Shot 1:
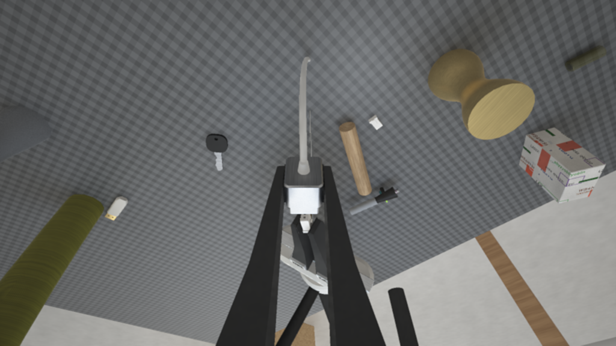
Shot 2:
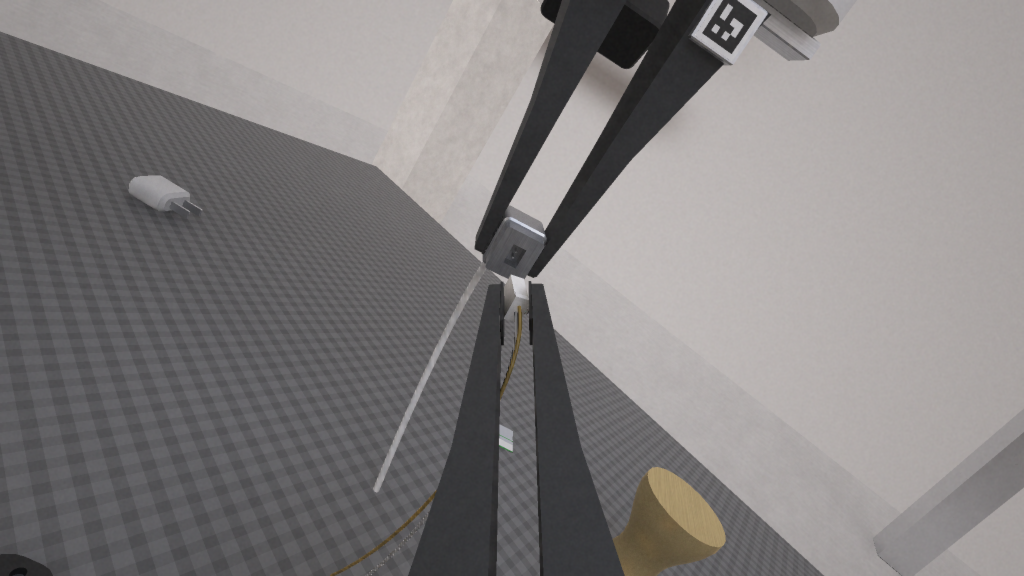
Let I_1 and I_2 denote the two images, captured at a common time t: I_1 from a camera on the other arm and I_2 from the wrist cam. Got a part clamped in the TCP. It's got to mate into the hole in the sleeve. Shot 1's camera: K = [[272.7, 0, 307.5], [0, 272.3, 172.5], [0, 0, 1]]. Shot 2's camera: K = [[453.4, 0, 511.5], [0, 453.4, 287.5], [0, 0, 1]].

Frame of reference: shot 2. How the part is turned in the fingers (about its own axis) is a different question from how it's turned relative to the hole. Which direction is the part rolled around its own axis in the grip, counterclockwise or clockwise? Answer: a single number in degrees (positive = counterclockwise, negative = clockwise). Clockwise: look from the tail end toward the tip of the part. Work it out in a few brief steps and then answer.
Across its tip, its midline runs from (505, 283) to (518, 287)
Square in the fingers, that would run from (505, 285) to (519, 284)
So it's rolled about 27° clockwise
=> -27

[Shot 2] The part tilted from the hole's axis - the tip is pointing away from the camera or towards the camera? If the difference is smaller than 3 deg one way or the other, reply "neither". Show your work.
If it were straight, the part would be seen about 26° from end-on
It's seen about 35° from end-on
Its tail end leans 35 - 26 = 9° away from the camera, so its tip points towards the camera
=> towards

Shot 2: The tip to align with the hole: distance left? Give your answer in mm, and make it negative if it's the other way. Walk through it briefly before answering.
Tip at (512, 285), hole at (514, 256)
Gap along the axis ≈ 19.5 mm
Pushed straight in, it lands at (510, 262)
Its miss has a component of 4.2 px left
Scale that way ≈ 2.61 px/mm
Offset = 4.2 / 2.61 = 1.6 mm
=> -1.6

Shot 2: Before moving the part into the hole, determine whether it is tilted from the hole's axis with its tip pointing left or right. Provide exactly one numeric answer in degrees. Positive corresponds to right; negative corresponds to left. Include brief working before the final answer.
Tip at (512, 285)
10 mm back along its center line: (515, 302)
If it were straight, that would be at (513, 298)
The difference has a component of 2.5 px right
At about 3.05 px/mm, that's 2.5 / 3.05 = 0.8 mm
Its tail end leans asin(0.8 / 10) = 5° that way, so its tip points left
=> -5

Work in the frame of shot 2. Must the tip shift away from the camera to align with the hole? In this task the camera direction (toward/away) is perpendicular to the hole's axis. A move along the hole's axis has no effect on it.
no

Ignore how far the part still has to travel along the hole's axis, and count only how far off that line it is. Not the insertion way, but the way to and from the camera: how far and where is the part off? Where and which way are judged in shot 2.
2.5 mm too far from the camera
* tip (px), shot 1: (304, 215)
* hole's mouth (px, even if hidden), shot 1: (304, 200)
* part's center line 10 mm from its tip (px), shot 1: (307, 223)
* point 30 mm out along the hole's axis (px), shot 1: (304, 228)
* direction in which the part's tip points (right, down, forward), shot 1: [-0.15, -0.63, -0.76]
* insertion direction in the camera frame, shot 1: [0.00, -0.70, -0.72]
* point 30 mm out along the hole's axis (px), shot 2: (517, 292)
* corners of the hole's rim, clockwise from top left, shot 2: (513, 244), (526, 250), (515, 268), (503, 262)
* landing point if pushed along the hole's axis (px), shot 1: (304, 195)
